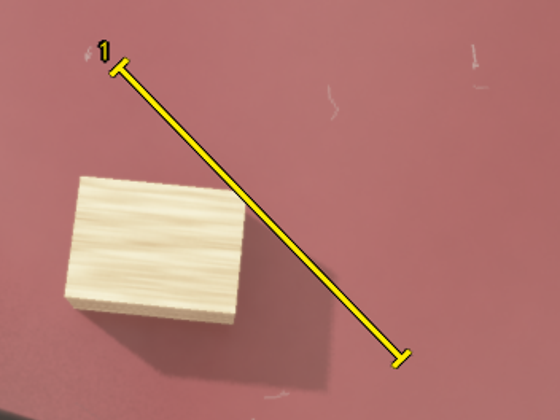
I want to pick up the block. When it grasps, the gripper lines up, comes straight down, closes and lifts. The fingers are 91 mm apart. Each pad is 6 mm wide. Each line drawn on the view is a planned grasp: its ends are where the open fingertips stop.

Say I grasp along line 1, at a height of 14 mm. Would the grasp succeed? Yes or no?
No
